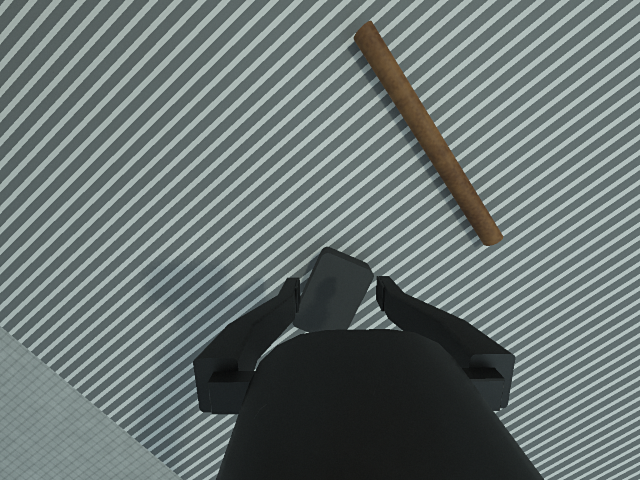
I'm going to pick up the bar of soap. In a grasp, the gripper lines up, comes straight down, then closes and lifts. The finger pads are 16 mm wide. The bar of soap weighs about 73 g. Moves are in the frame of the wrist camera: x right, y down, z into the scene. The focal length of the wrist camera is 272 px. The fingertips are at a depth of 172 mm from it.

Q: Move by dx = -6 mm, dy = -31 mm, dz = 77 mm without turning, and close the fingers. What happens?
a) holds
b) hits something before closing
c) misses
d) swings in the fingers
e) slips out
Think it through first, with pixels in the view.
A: Open fingertips: (300, 239) and (352, 238)
Their height above the table: 10 mm
Way in: clear.
Between the pads: nothing. They close 2 mm to the side of it.
Answer: c

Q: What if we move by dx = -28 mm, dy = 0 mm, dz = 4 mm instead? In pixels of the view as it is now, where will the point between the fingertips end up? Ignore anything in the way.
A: (294, 287)

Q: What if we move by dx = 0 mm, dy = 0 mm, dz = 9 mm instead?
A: (337, 285)

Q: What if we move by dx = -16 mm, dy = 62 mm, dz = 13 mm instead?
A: (313, 375)

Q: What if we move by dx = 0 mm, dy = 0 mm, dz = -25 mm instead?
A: (341, 296)

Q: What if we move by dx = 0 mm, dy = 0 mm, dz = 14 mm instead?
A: (336, 284)

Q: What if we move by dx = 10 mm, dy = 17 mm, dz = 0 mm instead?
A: (353, 314)

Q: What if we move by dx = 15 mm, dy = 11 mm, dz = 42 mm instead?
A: (353, 293)

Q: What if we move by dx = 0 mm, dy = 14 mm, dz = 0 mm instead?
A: (338, 310)
